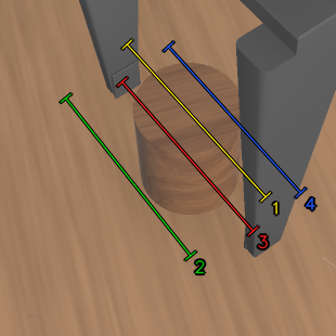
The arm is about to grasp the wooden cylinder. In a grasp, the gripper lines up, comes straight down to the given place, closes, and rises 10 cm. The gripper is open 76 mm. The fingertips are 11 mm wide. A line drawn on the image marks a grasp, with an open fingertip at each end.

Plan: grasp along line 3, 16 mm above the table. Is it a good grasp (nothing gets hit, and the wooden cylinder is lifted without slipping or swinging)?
Yes
